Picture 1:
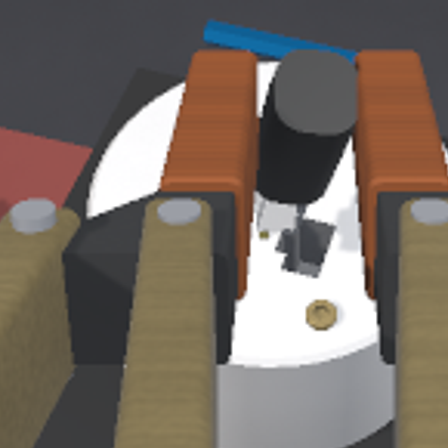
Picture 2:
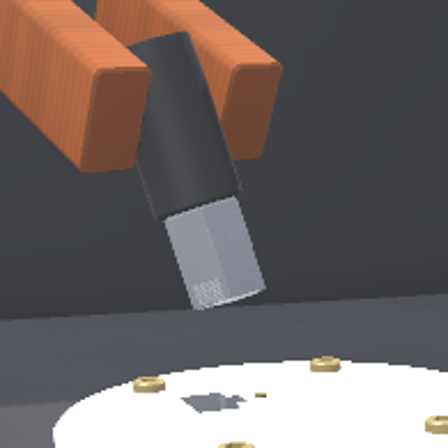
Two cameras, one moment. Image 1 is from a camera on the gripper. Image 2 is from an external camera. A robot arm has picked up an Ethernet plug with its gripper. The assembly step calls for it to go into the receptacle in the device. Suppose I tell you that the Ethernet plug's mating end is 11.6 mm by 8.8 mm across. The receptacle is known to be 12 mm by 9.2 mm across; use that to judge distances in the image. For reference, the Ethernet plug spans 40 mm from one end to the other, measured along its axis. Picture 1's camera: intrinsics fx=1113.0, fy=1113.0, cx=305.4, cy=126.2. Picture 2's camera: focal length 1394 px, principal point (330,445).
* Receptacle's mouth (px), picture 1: (308,246)
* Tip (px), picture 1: (276,201)
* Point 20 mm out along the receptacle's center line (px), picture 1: (309,179)
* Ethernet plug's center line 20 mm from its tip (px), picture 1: (294,152)
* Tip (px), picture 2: (229,300)
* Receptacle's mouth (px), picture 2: (209,402)
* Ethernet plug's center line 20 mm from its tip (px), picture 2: (189,176)
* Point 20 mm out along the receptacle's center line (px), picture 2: (202,275)
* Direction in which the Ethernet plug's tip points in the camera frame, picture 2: [0.30, 0.94, 0.17]
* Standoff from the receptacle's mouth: 15 mm
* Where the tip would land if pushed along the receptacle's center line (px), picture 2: (234,395)
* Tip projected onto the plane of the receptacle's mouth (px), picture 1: (278,252)
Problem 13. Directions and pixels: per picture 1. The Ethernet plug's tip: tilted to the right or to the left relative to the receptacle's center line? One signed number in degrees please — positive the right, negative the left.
-9
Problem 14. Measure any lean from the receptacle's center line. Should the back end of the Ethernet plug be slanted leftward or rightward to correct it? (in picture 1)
It should be slanted leftward.
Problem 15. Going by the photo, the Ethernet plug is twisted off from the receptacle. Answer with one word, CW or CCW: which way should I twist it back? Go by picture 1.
CW
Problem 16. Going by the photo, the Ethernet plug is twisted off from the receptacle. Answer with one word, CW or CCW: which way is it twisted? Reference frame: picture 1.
CCW
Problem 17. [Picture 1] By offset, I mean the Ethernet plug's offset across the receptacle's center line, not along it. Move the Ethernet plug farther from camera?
Yes
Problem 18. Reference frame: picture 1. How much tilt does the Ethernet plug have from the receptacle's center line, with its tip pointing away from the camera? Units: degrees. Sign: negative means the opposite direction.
+14
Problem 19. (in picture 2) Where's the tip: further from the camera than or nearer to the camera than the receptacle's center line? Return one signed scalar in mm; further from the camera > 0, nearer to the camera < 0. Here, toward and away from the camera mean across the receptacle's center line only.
+4
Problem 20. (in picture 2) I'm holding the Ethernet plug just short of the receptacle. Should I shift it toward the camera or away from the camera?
I should shift it toward the camera.
